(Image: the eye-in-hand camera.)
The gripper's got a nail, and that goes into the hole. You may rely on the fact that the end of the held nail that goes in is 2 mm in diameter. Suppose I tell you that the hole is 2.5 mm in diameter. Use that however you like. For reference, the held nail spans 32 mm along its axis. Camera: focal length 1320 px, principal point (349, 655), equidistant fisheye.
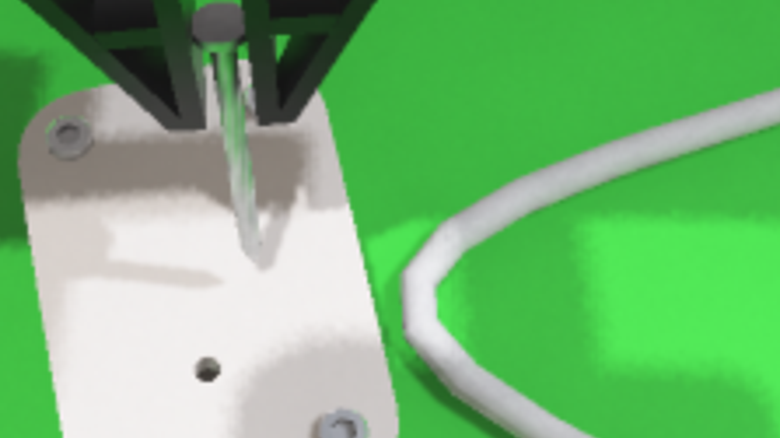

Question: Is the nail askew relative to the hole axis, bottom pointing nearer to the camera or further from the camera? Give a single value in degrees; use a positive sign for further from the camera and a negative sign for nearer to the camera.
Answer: -12
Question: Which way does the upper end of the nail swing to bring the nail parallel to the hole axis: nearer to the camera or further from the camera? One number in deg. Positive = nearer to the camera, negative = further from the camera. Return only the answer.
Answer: 12
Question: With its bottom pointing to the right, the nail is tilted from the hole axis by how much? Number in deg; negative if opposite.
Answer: 3
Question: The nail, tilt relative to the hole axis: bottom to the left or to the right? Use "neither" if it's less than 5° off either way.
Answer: neither
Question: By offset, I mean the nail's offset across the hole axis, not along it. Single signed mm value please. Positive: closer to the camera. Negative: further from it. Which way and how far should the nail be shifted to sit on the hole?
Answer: 8.7
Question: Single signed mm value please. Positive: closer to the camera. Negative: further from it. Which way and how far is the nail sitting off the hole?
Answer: -8.7
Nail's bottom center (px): (253, 262)
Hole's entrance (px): (207, 369)
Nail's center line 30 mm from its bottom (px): (222, 44)
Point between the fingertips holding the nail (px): (231, 104)
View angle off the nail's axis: 33°
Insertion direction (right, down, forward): [-0.06, 0.08, 1.00]
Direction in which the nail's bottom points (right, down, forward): [0.01, 0.27, 0.96]
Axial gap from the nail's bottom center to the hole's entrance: 4.2 mm
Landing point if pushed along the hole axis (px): (253, 278)
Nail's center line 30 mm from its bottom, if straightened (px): (250, 109)
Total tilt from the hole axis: 12°
